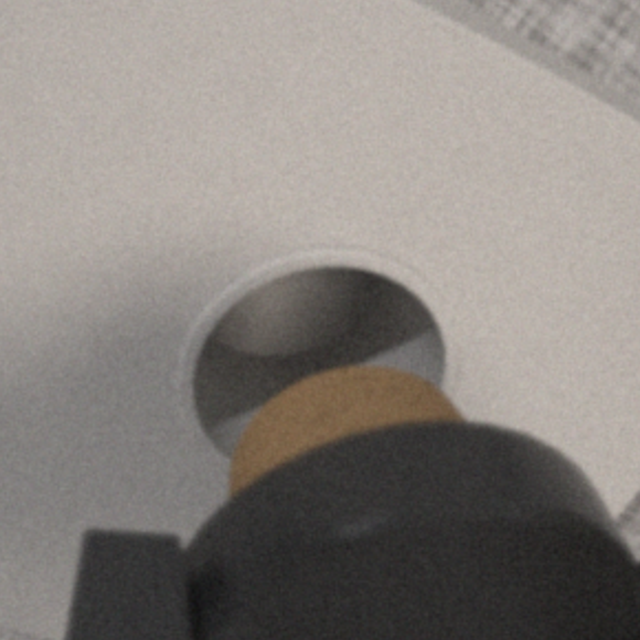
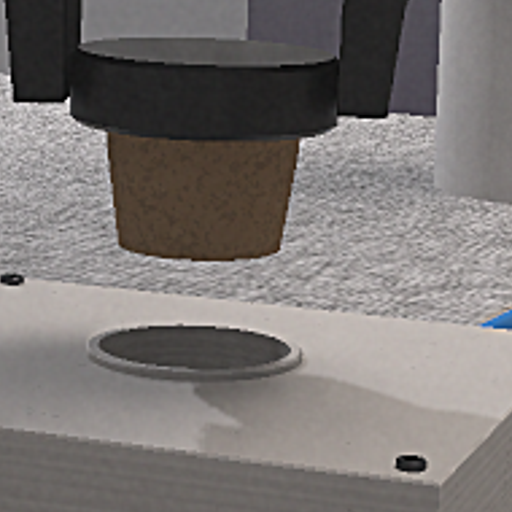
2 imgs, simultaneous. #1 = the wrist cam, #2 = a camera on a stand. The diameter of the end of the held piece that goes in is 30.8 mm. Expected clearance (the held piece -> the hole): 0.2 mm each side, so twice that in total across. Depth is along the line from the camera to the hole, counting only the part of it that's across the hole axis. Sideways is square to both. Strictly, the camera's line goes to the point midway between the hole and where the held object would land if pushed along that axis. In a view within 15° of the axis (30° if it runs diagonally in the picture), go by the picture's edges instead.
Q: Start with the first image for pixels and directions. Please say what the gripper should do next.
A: It's lined up and straight, so slide it straight in.
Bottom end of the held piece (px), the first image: x=350, y=468
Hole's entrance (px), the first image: x=321, y=381
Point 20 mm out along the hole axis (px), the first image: x=356, y=488
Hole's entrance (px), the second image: x=194, y=346
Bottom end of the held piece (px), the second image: x=199, y=245
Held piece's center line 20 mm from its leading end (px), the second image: x=204, y=123
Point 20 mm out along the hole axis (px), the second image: x=199, y=224
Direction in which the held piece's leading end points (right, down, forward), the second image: [-0.04, 1.00, 0.09]
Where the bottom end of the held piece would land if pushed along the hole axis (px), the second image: x=195, y=346
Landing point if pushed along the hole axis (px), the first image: x=322, y=382
